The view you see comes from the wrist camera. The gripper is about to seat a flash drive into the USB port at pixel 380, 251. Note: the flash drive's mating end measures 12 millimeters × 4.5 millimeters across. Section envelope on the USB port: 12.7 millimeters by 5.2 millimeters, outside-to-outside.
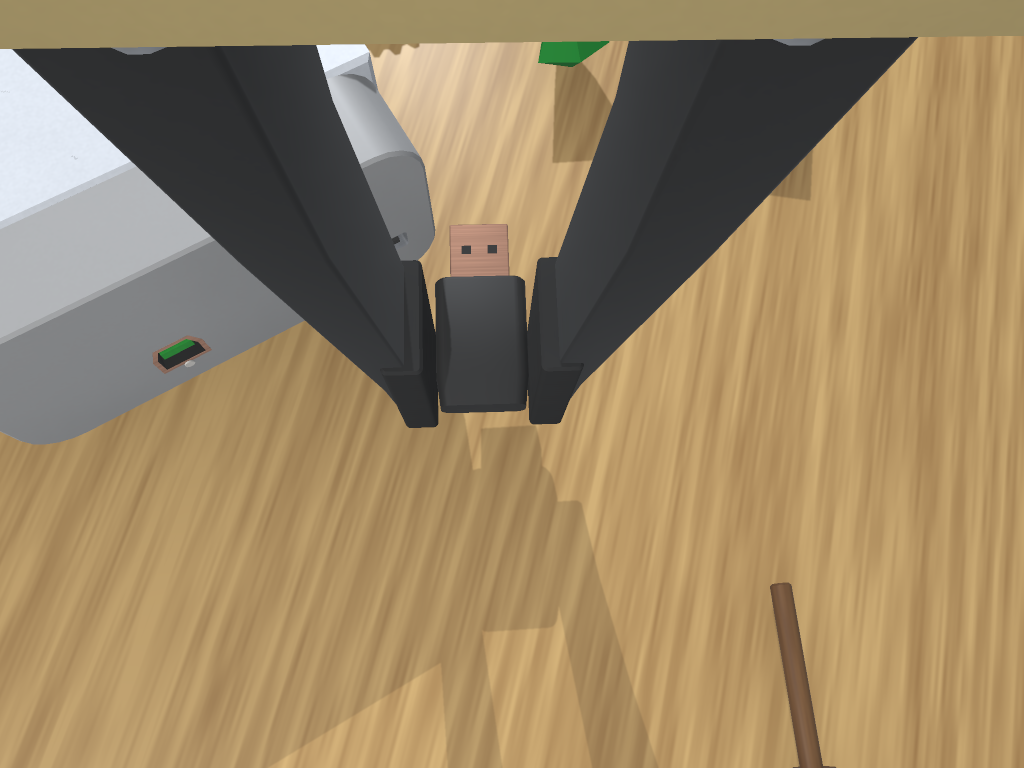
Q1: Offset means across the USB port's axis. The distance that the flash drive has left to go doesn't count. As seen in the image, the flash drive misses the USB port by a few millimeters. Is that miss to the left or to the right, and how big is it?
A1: To the right, 19.7 mm
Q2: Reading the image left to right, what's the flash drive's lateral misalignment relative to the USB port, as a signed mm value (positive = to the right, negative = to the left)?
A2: +19.7 mm
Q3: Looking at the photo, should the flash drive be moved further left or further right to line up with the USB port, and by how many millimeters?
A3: Further left, 19.7 mm
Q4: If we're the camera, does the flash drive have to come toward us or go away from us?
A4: toward us
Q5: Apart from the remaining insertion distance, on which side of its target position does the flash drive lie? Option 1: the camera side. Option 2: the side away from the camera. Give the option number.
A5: 2
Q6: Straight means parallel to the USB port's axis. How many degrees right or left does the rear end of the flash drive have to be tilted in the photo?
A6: 29° right.
